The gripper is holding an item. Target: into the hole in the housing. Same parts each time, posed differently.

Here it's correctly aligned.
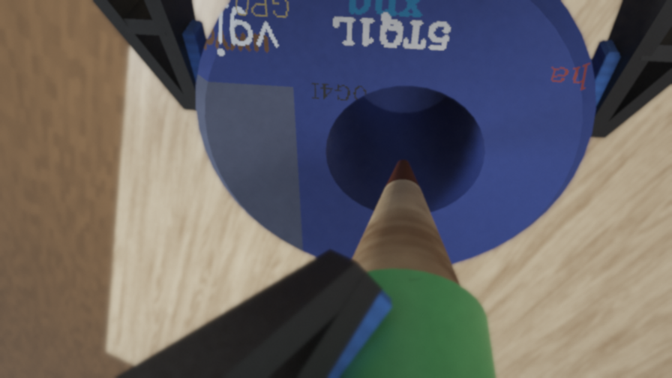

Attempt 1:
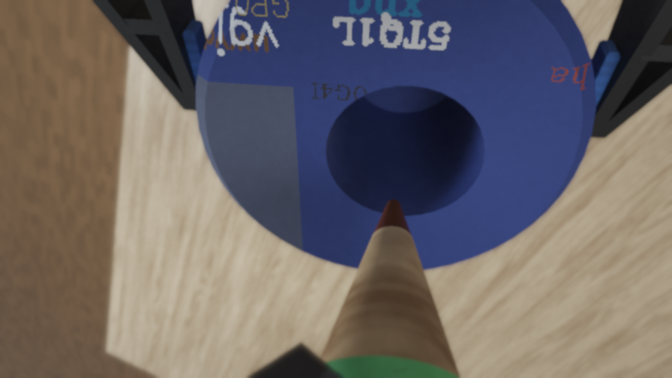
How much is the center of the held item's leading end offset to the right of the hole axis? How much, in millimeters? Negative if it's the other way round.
-1

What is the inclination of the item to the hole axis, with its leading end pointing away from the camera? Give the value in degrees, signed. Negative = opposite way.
0

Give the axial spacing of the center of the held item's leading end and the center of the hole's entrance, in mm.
10 mm

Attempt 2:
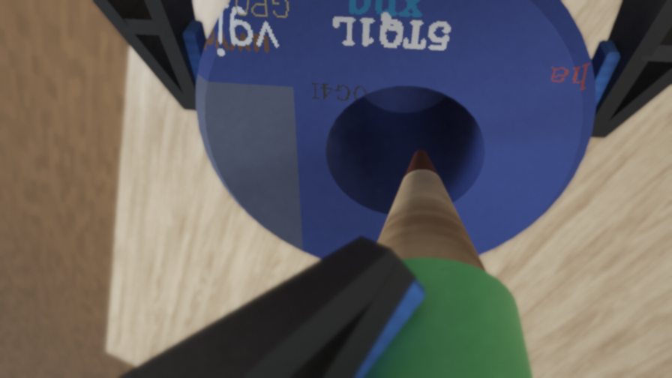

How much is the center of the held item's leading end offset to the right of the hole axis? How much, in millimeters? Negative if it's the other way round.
+3

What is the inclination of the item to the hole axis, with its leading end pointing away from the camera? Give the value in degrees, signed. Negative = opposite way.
0

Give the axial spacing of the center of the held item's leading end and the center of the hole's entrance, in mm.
2 mm
